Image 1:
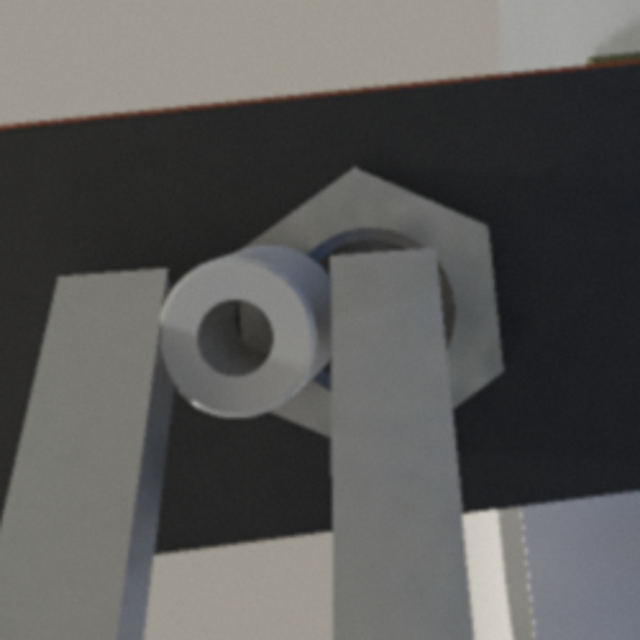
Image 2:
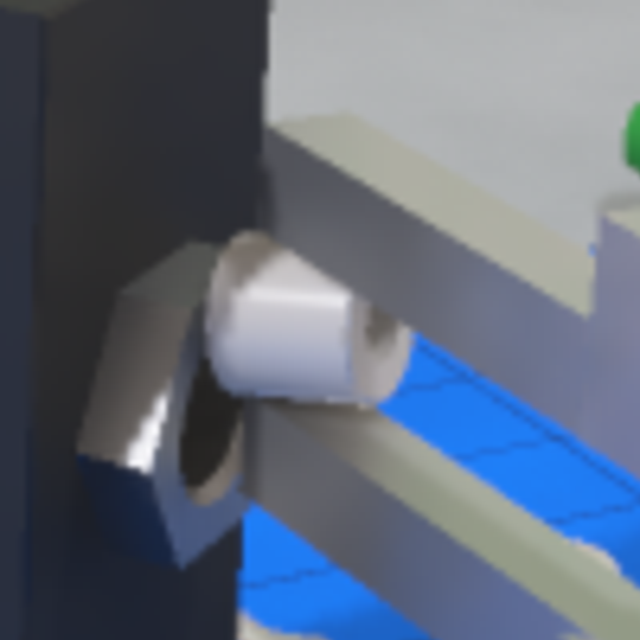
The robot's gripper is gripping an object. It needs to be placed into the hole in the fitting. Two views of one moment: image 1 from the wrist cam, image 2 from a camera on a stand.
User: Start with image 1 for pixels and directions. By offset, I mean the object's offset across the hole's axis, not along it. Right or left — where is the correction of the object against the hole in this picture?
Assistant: Right
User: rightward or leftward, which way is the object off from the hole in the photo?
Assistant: leftward
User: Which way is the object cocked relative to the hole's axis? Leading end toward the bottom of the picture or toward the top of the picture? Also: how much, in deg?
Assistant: Up, 1°
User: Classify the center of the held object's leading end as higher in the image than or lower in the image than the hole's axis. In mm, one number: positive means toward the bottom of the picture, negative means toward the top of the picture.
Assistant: 0.3
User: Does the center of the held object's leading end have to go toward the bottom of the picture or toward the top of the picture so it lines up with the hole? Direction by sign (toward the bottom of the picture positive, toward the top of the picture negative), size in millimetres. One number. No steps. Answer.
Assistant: -0.3
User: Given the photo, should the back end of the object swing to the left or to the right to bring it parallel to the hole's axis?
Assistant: Right
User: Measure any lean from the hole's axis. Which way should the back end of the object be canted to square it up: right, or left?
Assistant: It should be canted right.
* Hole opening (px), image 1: x=369, y=313
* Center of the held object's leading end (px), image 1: x=269, y=318
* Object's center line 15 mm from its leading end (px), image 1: x=237, y=337
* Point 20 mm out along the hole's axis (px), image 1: x=366, y=334
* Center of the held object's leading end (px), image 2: x=242, y=312
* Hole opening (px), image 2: x=222, y=412
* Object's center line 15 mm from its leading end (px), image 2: x=376, y=324
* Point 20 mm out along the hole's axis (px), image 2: x=400, y=455
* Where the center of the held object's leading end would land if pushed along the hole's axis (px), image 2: x=231, y=310
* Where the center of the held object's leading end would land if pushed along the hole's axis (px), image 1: x=270, y=316
